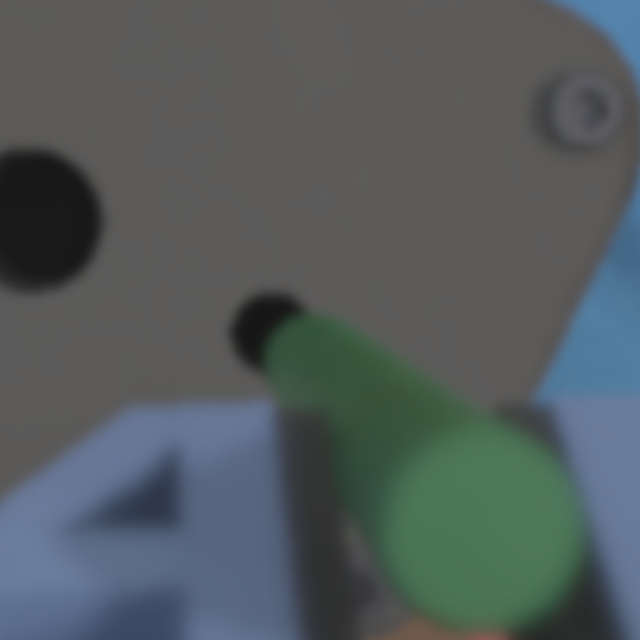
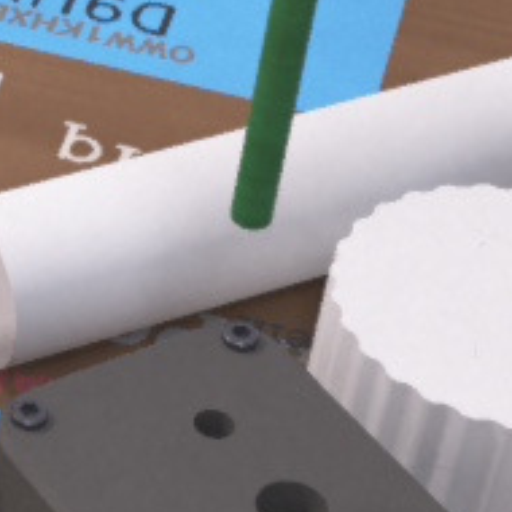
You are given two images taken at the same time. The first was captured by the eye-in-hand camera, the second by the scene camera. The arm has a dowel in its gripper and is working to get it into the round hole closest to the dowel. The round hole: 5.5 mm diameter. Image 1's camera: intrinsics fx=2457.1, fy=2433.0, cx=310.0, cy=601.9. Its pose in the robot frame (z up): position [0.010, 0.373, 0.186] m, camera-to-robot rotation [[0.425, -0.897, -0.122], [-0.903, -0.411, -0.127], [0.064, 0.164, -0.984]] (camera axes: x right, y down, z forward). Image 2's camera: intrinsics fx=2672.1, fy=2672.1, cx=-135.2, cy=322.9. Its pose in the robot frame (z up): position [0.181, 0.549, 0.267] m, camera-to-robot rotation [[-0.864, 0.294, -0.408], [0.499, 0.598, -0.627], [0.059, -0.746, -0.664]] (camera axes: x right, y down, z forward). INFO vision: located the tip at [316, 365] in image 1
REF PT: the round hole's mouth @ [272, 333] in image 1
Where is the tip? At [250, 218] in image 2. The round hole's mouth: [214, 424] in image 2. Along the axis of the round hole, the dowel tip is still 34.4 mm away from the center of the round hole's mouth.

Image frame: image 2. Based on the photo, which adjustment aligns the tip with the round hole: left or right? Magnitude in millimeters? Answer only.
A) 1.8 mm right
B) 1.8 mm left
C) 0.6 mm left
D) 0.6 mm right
D
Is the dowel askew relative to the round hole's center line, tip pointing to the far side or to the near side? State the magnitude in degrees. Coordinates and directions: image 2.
0°
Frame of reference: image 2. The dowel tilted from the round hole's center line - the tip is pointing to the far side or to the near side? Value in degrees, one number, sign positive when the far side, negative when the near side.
0
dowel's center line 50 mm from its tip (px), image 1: [428, 479]
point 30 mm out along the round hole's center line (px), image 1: [300, 365]
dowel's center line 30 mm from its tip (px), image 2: [291, 13]
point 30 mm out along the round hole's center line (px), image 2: [250, 246]
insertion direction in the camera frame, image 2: [-0.06, 0.75, 0.66]
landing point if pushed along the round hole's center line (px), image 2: [209, 423]
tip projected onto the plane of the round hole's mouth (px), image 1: [280, 328]
